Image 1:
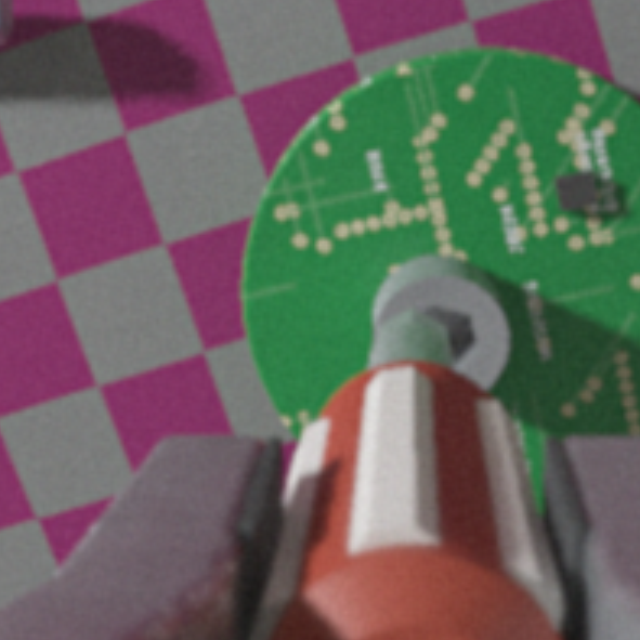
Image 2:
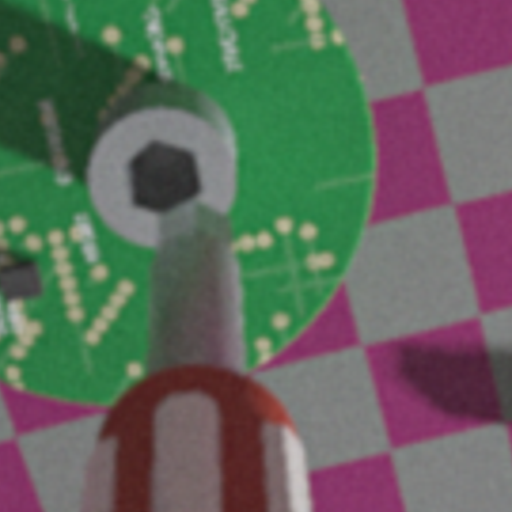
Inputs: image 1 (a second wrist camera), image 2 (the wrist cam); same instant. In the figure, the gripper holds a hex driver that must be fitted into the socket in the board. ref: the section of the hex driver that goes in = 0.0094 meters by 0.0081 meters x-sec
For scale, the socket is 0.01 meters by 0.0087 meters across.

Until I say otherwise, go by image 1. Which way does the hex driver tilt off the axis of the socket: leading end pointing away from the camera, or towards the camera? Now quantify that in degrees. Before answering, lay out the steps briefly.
If it were straight, the hex driver would be seen about 16° from end-on
It's seen about 12° from end-on
Its tail end leans 16 - 12 = 4° towards the camera, so its leading end points away from the camera
Answer: away, 4°
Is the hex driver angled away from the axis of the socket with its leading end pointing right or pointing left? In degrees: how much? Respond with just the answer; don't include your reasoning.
0°
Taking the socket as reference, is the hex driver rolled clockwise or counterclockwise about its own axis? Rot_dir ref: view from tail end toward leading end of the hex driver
clockwise
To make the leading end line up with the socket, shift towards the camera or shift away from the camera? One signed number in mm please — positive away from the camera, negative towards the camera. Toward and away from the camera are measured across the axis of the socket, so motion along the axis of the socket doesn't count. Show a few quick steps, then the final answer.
Image 1: leading end at (412, 346), socket at (440, 342)
Image 2: leading end at (193, 235), socket at (162, 178)
Let g be the gap along the axis, d the offset away from image 1's camera, and s the offset to the right in image 1
s ≈ -3.5 mm
In image 1 it looks 0.1 mm out along the axis: 0.27 g + 0.96 d + 0.03 s = 0.1
In image 2 it looks 6.0 mm out along the axis: 0.31 g - 0.95 d + 0.11 s = 6.0
Solving: g = 11.4 mm, d = -3.0 mm
Answer: 3.0
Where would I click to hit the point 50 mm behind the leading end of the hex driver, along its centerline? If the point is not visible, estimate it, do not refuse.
(412, 467)
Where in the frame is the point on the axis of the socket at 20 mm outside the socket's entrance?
(445, 390)
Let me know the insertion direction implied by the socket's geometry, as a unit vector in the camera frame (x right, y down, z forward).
[-0.01, -0.35, 0.94]
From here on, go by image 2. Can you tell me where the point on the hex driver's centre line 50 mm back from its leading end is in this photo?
(197, 467)
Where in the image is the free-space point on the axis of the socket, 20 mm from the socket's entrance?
(158, 236)
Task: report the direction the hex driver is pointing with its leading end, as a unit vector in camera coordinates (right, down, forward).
[0.00, -0.58, 0.82]
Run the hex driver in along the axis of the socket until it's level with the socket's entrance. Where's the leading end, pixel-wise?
(194, 202)
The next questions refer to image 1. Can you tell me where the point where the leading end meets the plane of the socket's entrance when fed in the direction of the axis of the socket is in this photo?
(410, 320)
